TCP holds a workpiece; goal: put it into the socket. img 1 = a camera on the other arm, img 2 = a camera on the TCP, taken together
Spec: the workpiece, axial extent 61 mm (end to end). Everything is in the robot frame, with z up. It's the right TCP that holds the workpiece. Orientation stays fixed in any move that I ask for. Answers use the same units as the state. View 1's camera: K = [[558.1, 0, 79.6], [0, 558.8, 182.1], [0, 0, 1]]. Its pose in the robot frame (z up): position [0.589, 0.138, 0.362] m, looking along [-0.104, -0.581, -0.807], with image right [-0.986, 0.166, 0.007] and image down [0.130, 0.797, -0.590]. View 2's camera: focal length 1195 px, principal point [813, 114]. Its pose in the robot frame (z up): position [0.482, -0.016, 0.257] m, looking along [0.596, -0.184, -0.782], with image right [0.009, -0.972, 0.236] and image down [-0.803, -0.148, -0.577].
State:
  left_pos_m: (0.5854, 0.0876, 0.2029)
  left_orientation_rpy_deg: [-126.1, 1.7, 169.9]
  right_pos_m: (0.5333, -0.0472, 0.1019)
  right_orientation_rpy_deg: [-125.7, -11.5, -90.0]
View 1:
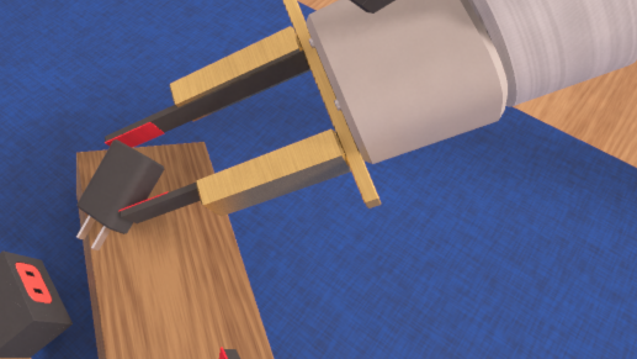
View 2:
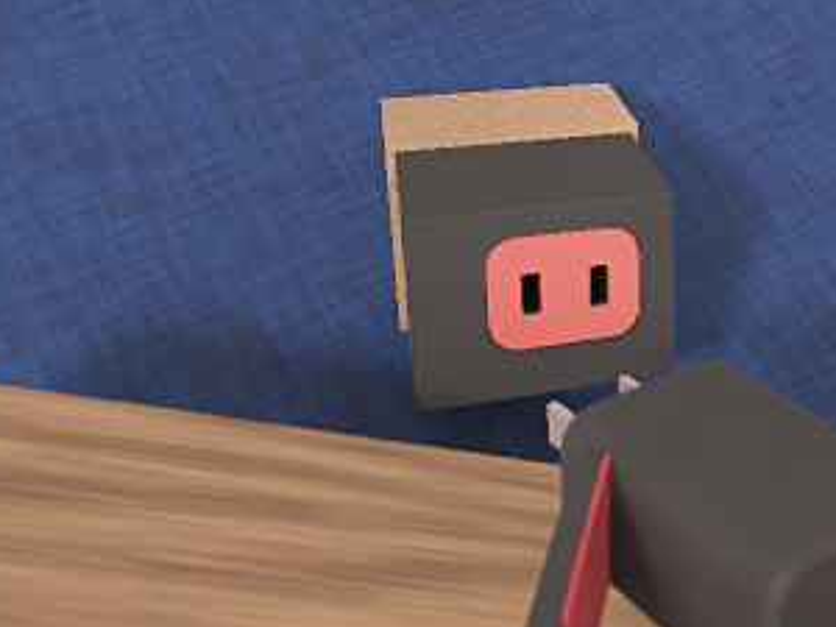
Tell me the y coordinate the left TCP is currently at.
0.0876
